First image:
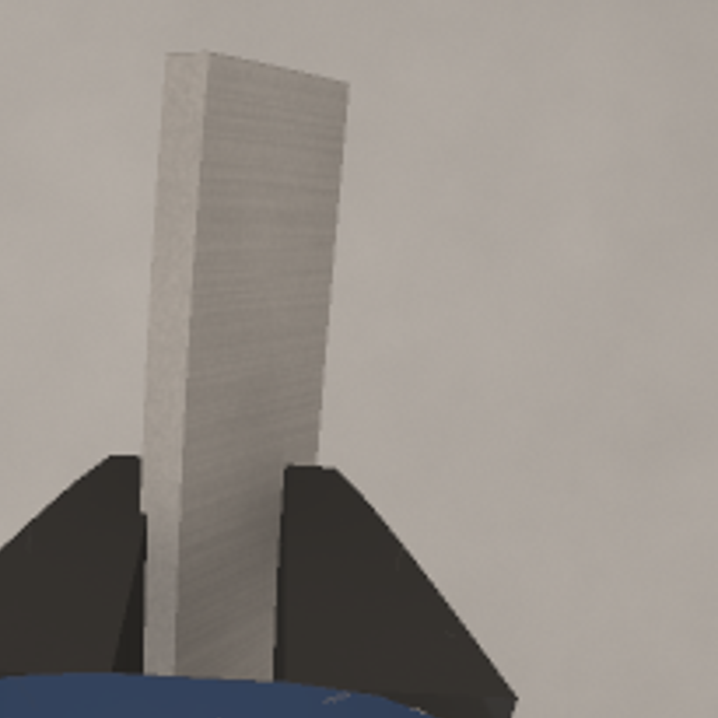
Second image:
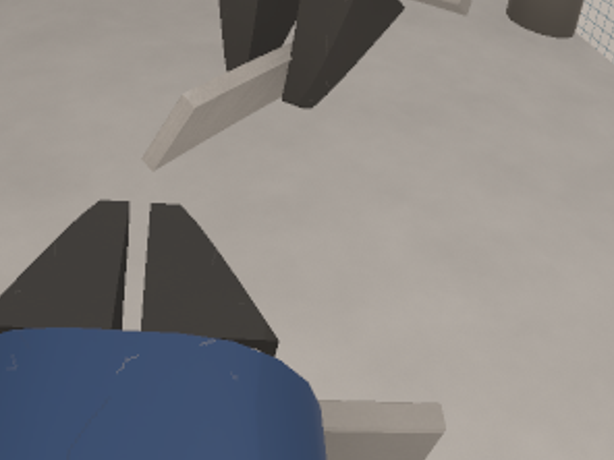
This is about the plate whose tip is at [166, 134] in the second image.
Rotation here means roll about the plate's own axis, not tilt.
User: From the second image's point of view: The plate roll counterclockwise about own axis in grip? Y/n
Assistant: No
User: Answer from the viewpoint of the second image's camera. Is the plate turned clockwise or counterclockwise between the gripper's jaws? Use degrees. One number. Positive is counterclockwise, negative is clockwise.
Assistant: -31
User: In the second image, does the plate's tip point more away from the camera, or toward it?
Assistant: Toward
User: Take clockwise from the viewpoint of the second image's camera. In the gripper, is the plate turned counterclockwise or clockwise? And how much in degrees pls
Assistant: Clockwise, 31°
